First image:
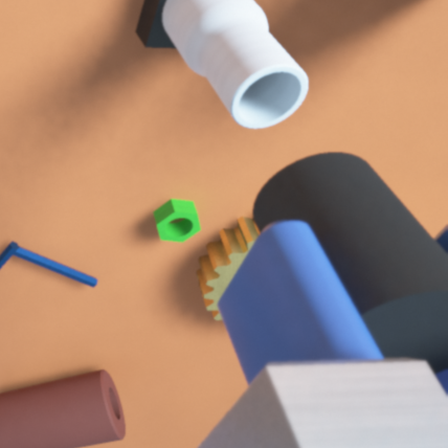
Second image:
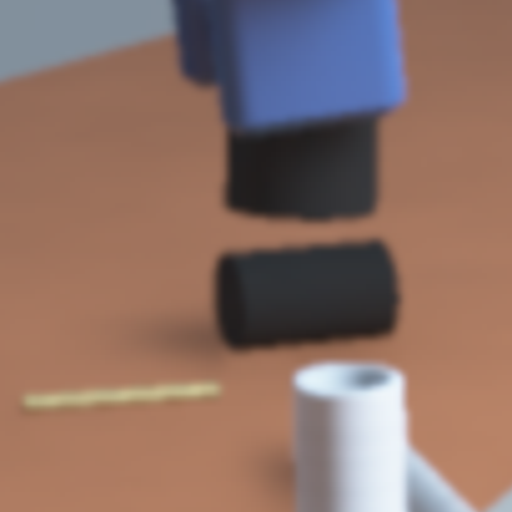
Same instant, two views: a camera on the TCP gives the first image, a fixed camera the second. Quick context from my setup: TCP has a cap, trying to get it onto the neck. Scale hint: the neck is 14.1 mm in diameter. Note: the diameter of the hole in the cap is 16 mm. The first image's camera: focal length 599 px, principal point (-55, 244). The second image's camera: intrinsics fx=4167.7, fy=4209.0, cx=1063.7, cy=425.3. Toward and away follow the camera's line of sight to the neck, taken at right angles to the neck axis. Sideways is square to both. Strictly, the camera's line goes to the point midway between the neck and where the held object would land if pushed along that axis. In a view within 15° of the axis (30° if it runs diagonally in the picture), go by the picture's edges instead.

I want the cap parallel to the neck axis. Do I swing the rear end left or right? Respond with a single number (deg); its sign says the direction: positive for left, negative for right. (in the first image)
0
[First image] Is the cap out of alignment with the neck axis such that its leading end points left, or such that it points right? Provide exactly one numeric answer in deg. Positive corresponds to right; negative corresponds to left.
0
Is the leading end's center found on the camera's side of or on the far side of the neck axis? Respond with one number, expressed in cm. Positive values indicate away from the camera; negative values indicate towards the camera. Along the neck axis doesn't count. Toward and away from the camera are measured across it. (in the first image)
0.40
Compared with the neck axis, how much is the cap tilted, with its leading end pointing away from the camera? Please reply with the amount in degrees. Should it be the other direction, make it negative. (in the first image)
6
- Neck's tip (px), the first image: (269, 98)
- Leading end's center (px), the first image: (311, 198)
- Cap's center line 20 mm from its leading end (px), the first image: (367, 280)
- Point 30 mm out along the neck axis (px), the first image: (347, 200)
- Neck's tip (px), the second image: (347, 378)
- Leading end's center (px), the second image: (300, 209)
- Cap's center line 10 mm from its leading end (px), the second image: (303, 132)
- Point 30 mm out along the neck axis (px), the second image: (343, 153)
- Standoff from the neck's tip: 2.29 cm
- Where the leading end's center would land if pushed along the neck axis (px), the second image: (304, 382)
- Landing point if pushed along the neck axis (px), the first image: (258, 123)
